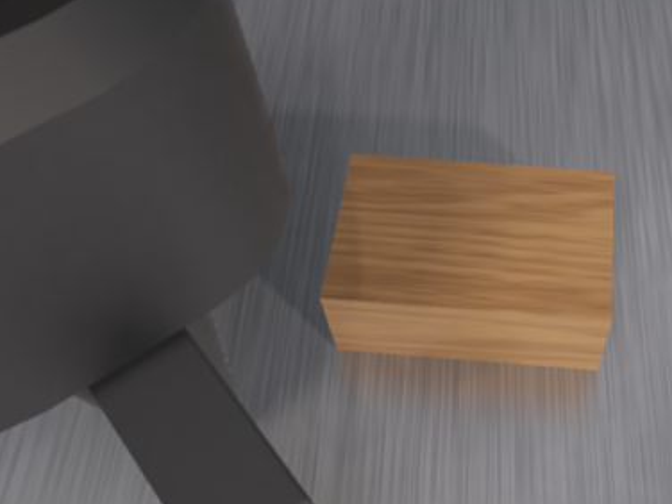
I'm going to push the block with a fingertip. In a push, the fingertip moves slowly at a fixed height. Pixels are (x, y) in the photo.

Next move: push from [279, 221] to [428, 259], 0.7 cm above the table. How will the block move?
It slides along with almost no turn.
